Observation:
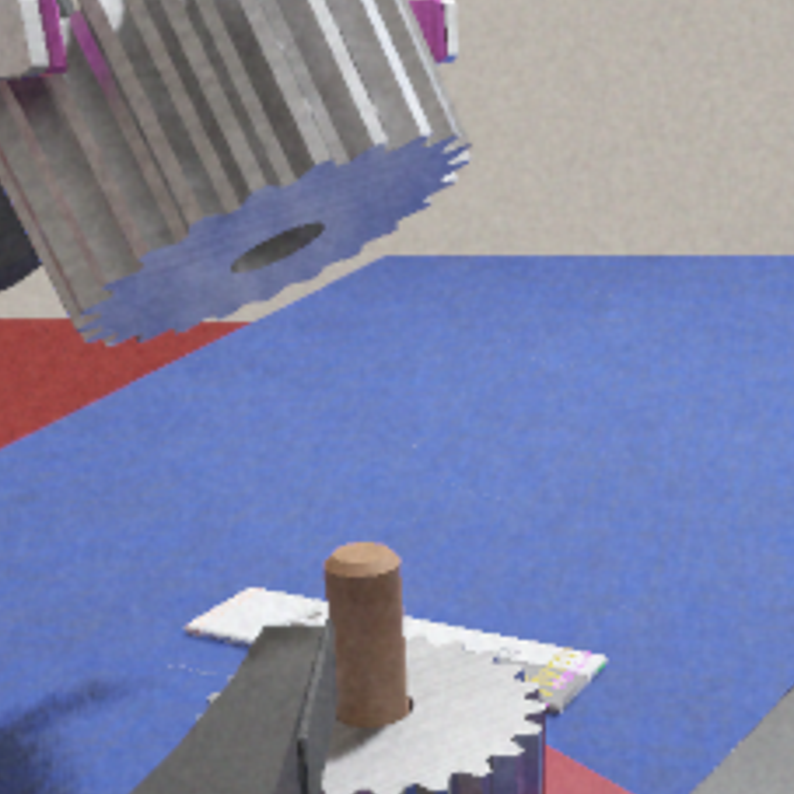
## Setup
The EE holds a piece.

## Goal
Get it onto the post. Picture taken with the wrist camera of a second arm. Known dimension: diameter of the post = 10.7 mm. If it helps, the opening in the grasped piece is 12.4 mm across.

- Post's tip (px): (361, 552)
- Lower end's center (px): (277, 248)
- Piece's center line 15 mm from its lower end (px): (219, 126)
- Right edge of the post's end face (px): (389, 550)
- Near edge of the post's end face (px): (362, 562)
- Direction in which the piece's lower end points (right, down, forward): [0.43, 0.89, 0.16]
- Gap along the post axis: 0.0406 m
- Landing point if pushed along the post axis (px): (308, 566)
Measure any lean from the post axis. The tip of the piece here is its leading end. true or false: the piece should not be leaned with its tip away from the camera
false
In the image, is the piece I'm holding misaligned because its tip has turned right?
Yes
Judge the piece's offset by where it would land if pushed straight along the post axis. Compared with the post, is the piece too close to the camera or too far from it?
Too close
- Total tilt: 29 deg
